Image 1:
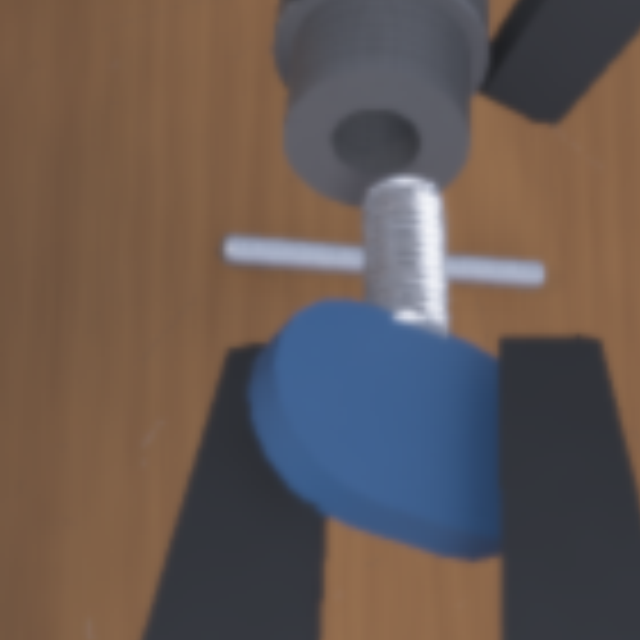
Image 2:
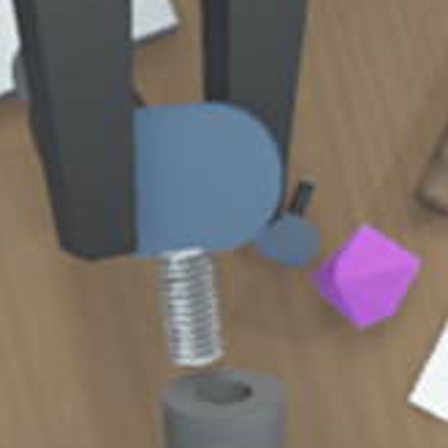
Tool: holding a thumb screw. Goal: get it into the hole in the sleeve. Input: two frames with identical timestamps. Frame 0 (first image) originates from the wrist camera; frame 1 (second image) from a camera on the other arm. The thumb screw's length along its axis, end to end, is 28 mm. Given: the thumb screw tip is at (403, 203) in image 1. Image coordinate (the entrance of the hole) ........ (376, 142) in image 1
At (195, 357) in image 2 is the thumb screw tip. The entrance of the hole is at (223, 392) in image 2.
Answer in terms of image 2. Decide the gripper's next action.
Swing the thumb screw's rear end 4° right and 3° towards the camera, pivoting on its leading end. Shift the thumb screw 3 mm right and 1 mm towards the camera. Then slide it straight in.
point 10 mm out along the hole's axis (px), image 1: (370, 240)
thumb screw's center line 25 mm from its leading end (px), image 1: (410, 496)
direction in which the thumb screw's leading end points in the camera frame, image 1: [-0.04, -0.74, 0.67]
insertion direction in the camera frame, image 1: [0.00, -0.69, 0.73]
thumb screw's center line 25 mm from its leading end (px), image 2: (170, 132)
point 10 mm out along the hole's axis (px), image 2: (221, 307)
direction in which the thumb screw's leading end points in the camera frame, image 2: [0.08, 0.93, 0.35]
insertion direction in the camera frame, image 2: [0.00, 0.92, 0.39]
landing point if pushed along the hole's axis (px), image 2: (196, 389)
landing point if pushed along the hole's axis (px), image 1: (404, 166)
